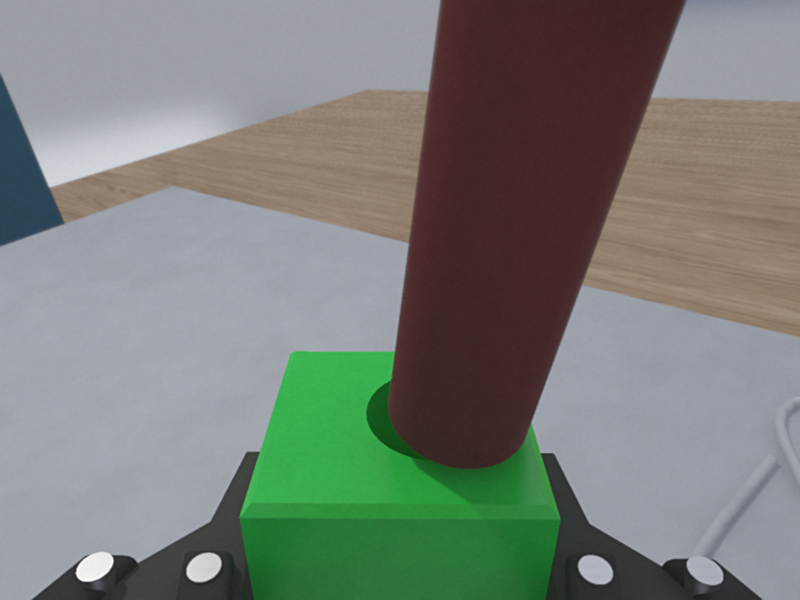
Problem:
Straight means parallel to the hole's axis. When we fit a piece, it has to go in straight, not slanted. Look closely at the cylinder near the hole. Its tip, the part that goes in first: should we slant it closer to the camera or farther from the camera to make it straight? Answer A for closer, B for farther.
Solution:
A
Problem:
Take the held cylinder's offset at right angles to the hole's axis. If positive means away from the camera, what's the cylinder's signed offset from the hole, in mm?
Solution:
-4 mm
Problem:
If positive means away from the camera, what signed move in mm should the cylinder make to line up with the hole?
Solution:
+4 mm
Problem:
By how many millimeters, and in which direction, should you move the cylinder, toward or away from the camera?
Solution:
4 mm away from the camera
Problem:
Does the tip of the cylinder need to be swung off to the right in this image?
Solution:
Yes.
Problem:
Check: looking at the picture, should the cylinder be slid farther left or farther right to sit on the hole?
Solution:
Farther left
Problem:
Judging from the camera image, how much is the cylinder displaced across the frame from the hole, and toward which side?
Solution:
3 mm toward the right
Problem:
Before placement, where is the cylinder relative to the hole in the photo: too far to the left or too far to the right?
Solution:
It's too far to the right.
